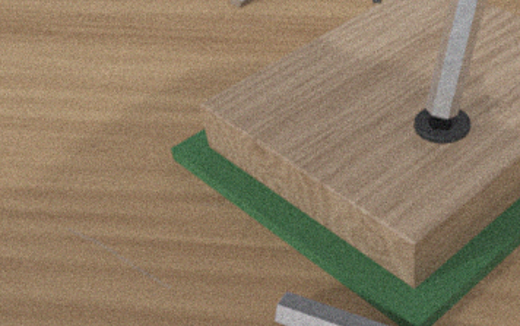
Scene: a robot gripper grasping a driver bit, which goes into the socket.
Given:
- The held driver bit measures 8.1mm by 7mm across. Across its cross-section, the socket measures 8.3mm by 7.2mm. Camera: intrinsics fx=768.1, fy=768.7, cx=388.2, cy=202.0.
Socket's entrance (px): (442, 120)
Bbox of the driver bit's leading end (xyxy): [427, 107, 454, 119]
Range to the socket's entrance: 19.2 cm
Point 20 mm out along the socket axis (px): (443, 51)
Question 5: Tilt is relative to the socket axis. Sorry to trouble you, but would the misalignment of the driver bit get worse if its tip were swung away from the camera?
No
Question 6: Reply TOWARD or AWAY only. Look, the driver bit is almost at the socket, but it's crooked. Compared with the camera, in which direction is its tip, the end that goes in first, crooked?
TOWARD
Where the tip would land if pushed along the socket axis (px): (440, 124)
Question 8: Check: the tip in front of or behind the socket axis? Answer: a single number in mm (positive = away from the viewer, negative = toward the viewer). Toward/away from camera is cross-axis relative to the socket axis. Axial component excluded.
-1
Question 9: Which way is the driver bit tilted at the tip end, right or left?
Left
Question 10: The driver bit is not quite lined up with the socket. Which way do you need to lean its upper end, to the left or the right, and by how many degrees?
To the left, 12°
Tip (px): (440, 113)
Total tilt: 18 deg
